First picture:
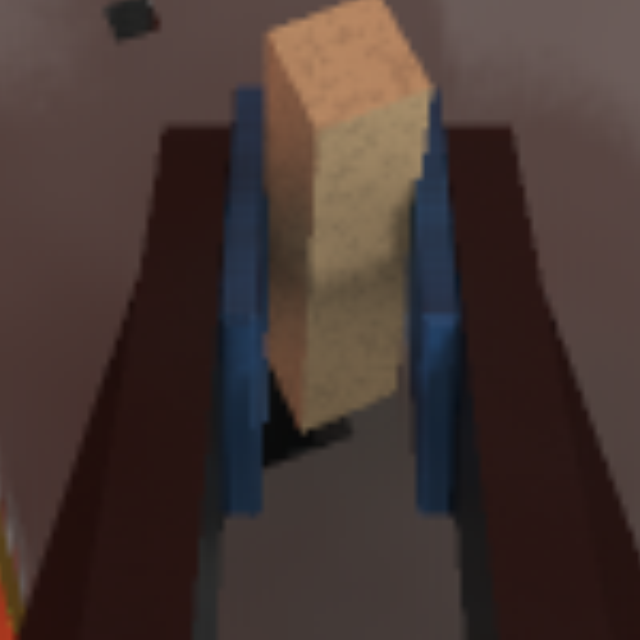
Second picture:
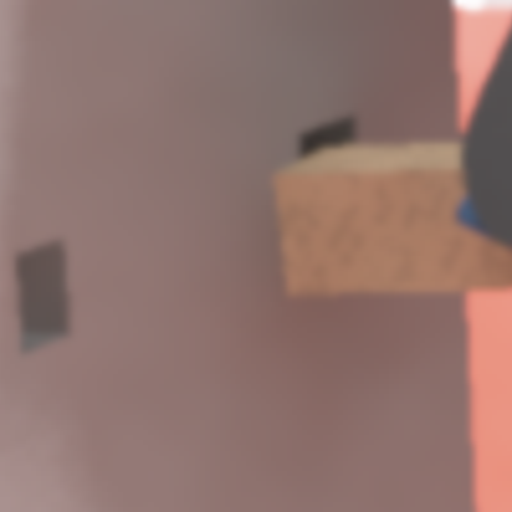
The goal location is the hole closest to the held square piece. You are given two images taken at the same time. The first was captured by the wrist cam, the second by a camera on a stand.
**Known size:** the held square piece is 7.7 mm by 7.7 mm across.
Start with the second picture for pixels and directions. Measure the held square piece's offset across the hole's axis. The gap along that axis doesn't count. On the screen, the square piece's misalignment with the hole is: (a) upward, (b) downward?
(b) downward
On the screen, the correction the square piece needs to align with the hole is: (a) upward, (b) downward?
(a) upward
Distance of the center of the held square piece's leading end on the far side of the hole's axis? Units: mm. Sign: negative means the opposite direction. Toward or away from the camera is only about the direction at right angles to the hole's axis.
-3.8
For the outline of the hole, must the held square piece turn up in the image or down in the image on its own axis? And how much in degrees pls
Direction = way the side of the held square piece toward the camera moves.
up, 4°
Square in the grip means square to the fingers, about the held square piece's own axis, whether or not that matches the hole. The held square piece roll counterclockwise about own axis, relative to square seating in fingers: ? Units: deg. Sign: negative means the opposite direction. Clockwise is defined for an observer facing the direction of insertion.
25
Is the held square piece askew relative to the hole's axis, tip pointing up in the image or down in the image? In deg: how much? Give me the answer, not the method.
down, 2°
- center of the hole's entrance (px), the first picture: [283, 404]
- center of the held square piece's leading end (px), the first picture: [327, 367]
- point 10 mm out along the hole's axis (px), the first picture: [282, 338]
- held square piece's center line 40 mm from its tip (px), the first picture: [347, 77]
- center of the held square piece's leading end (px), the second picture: [307, 220]
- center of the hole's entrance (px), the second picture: [329, 187]
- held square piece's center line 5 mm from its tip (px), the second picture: [380, 218]
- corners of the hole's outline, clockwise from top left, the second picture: [298, 133], [354, 114], [360, 239], [304, 262]
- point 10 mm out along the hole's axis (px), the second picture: [477, 189]
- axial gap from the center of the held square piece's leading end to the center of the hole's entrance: 0.3 mm
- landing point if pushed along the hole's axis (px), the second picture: [303, 220]
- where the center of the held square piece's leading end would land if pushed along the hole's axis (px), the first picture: [327, 369]
